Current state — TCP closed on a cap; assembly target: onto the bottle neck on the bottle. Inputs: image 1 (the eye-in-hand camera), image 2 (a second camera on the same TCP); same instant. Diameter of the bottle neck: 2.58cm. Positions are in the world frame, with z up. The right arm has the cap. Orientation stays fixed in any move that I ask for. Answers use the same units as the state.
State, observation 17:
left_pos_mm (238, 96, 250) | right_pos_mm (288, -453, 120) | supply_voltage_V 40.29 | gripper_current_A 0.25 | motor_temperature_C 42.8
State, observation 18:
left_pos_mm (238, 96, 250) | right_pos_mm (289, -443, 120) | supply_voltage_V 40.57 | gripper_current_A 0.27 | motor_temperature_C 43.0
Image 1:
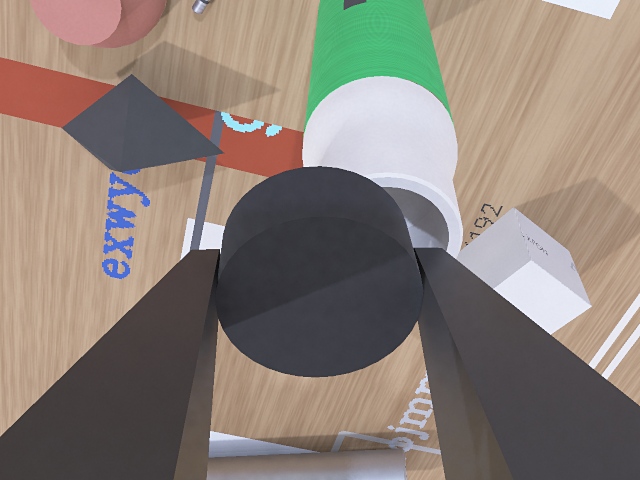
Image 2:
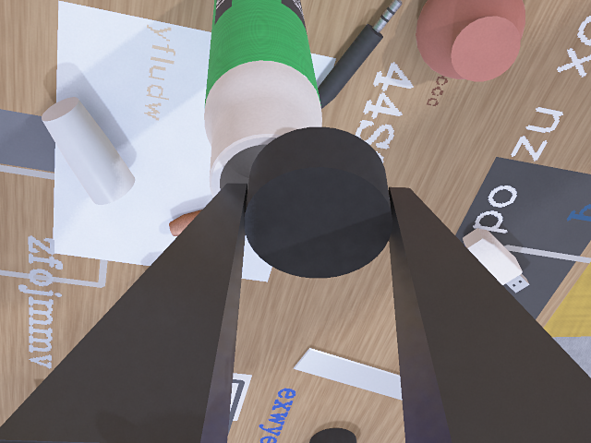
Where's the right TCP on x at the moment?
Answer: 289
